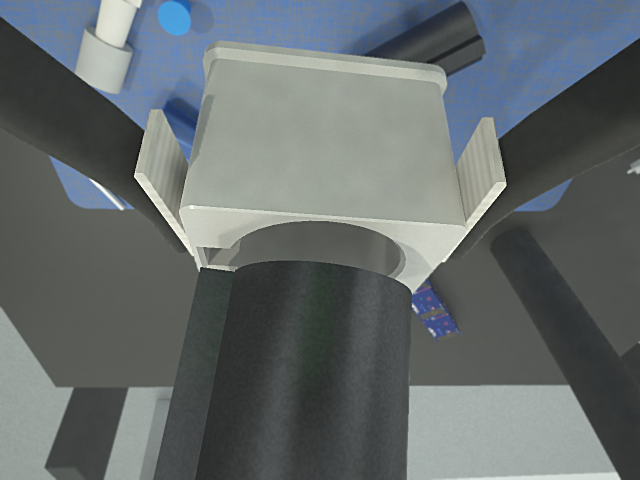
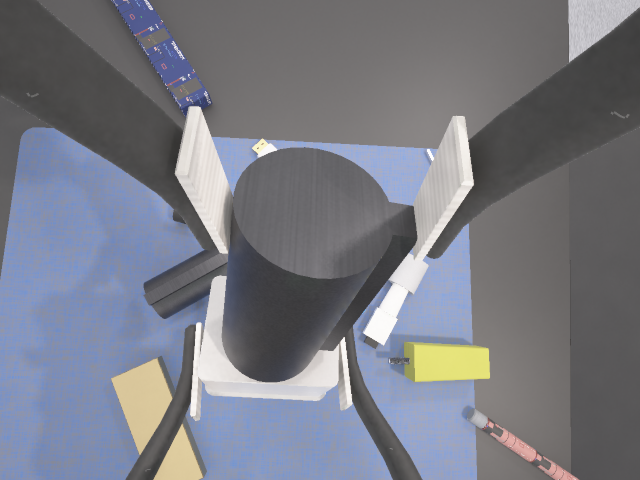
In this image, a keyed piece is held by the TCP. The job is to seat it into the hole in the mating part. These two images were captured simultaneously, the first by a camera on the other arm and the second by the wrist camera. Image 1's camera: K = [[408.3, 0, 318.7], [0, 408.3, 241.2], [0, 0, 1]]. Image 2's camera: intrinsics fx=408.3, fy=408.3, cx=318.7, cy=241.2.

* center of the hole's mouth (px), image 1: (316, 266)
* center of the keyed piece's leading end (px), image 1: (321, 289)
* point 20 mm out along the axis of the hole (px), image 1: (315, 358)
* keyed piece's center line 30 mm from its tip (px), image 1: (303, 450)
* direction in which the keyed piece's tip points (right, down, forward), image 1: [0.11, -0.93, 0.35]
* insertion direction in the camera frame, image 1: [0.01, -0.88, 0.47]
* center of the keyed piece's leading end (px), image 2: (271, 333)
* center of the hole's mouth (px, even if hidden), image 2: (273, 329)
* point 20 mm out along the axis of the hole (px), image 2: (275, 315)
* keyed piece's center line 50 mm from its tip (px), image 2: (294, 268)
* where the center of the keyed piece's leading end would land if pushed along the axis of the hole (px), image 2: (270, 337)
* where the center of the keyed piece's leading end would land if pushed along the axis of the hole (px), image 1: (321, 260)
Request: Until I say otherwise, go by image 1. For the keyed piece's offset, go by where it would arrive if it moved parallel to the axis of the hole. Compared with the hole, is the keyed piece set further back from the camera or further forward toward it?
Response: Further forward
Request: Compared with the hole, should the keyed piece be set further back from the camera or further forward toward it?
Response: Further back
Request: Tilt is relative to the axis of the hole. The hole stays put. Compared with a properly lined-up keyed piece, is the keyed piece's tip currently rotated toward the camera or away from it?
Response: The tip is rotated 7° toward the camera.
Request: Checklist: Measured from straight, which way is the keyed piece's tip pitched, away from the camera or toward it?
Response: The tip is pitched 7° toward the camera.
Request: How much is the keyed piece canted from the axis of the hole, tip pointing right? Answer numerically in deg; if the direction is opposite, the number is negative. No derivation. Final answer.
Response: 5
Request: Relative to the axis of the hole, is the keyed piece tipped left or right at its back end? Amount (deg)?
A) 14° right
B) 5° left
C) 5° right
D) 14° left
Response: B
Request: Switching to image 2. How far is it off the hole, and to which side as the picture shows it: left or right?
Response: 1 mm to the left
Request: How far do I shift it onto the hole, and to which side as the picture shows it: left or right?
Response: 1 mm to the right
